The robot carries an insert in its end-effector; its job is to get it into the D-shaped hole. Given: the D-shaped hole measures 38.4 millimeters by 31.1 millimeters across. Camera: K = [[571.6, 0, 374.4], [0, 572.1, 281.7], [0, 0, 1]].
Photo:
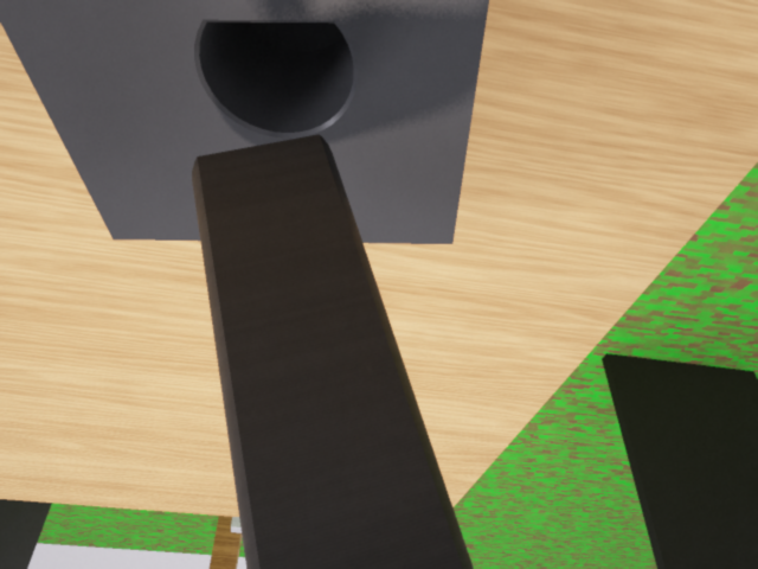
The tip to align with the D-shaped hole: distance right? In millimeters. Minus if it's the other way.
-2.9
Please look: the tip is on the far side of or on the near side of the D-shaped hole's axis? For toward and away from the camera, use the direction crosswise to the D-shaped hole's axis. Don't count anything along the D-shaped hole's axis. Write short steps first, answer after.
Tip at (265, 175), D-shaped hole at (276, 71)
Gap along the axis ≈ 24.5 mm
Pushed straight in, it lands at (278, 115)
Its miss has a component of 41.9 px to the far side
Scale that way ≈ 3.33 px/mm
Offset = 41.9 / 3.33 = 12.6 mm
Answer: far side
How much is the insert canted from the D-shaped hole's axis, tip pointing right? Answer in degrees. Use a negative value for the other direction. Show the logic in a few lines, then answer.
Tip at (265, 175)
50 mm back along its center line: (309, 357)
If it were straight, that would be at (226, 353)
The difference has a component of 81.5 px right
At about 5.34 px/mm, that's 81.5 / 5.34 = 15.3 mm
Its back end leans asin(15.3 / 50) = 18° that way, so its tip points left
Answer: -18
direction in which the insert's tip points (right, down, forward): [-0.27, -0.80, 0.54]
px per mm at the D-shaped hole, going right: 4.1
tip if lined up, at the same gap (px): (262, 130)
